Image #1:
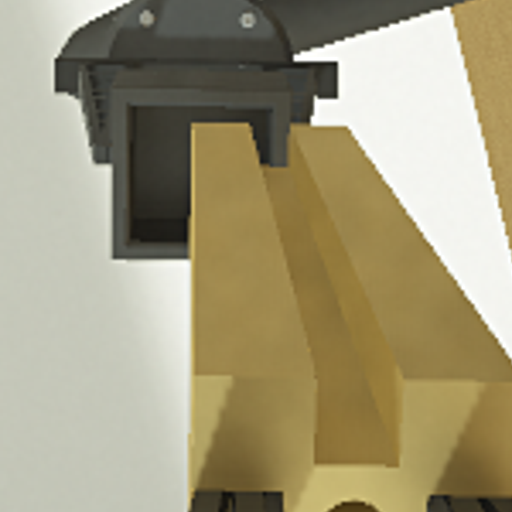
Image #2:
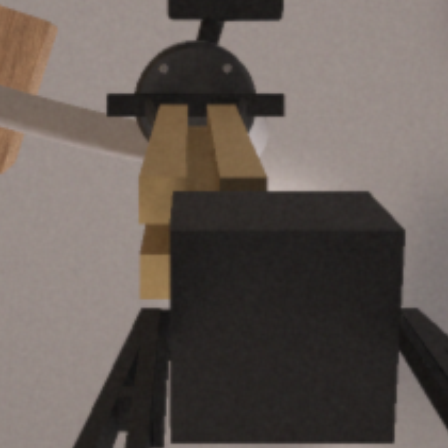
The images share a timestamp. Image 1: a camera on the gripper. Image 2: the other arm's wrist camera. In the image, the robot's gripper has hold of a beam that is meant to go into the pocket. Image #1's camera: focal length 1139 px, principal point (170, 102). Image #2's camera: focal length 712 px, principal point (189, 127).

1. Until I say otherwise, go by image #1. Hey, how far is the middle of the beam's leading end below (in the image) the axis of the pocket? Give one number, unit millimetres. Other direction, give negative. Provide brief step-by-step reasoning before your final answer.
Tip at (267, 199), pocket at (200, 176)
Gap along the axis ≈ 23.3 mm
Pushed straight in, it lands at (260, 171)
Its miss has a component of 4.8 px toward the top of the picture
Scale that way ≈ 4.51 px/mm
Offset = 4.8 / 4.51 = 1.1 mm
Answer: -1.1
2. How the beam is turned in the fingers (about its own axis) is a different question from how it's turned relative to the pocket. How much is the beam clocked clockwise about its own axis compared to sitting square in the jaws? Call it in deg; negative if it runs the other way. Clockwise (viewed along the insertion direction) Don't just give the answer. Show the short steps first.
Across its tip, its midline runs from (190, 197) to (343, 200)
Square in the fingers, that would run from (190, 197) to (343, 200)
So it's rolled about 0°
Answer: 0
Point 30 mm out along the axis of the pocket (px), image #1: (201, 213)
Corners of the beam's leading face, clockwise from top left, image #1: (191, 122), (347, 125), (340, 274), (189, 271)
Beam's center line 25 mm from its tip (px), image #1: (276, 235)
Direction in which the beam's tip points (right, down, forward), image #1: [0.02, -0.17, 0.98]
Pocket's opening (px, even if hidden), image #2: (268, 282)
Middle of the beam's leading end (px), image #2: (202, 239)
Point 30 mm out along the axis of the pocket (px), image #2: (255, 235)
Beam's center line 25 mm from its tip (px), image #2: (201, 209)
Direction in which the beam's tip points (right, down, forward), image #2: [0.00, 0.17, -0.99]
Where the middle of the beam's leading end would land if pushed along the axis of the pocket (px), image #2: (205, 276)
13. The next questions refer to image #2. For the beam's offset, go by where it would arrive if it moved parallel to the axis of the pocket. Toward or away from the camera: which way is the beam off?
Toward the camera
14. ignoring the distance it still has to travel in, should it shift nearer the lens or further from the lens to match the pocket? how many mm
further from the lens, 3.4 mm
